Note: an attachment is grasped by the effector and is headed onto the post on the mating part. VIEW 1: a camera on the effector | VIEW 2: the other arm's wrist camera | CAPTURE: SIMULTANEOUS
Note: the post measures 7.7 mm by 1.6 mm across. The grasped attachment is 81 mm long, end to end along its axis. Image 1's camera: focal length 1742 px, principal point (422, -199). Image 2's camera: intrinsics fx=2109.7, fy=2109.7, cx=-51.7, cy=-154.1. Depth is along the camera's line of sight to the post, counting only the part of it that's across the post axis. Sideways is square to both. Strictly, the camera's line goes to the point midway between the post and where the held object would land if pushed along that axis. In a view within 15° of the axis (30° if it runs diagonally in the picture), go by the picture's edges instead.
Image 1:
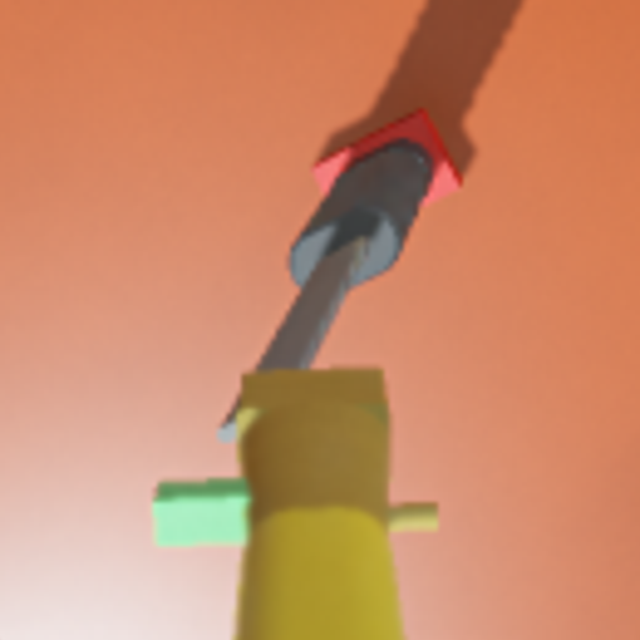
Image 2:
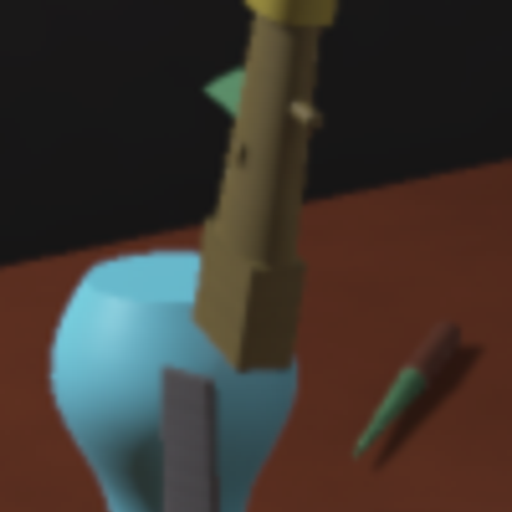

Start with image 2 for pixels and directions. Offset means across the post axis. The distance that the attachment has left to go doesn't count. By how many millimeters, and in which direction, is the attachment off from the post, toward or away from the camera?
4.7 mm toward the camera

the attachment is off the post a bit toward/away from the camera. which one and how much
toward, 4.7 mm

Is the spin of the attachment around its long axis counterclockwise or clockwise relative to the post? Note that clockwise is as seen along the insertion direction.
Clockwise

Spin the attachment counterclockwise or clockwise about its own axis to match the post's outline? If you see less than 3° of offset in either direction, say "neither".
Counterclockwise

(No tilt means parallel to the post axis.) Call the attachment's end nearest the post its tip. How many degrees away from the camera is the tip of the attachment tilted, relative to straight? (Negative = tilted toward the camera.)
8°

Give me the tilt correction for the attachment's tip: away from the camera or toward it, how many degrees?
Toward the camera, 8°
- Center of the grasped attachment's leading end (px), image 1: (313, 405)
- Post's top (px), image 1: (253, 421)
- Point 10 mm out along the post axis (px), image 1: (229, 465)
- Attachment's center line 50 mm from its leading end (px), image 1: (318, 633)
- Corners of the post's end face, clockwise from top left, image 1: (214, 431), (284, 396), (292, 411), (222, 446)
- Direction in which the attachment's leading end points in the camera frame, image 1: [-0.07, 0.06, 1.00]
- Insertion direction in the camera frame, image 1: [0.11, -0.03, 0.99]
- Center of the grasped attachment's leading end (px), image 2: (240, 345)
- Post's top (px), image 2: (187, 374)
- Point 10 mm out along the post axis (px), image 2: (185, 288)
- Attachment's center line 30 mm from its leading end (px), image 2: (277, 91)
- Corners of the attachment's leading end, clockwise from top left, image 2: (189, 320), (243, 318), (292, 371), (236, 374)
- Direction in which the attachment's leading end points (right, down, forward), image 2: [-0.10, 0.97, 0.23]
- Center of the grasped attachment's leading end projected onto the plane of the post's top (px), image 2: (241, 388)
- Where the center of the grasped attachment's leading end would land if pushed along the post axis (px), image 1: (322, 385)
